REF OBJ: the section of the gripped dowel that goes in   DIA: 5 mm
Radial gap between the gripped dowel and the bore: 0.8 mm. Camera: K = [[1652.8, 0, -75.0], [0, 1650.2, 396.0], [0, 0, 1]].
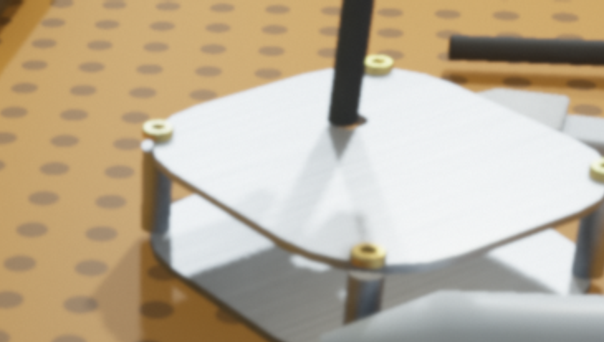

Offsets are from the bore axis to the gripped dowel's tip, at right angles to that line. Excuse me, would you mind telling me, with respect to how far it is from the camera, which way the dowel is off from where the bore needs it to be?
Too near the camera
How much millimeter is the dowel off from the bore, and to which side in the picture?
0.8 mm to the left
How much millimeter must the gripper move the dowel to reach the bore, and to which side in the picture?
0.8 mm to the right
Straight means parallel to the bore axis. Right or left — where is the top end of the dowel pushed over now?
It is pushed over to the right.
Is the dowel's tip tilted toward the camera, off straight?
Yes.
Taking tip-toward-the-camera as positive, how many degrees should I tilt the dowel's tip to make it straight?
-5.5 degrees
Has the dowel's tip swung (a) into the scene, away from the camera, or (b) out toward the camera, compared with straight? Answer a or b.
b
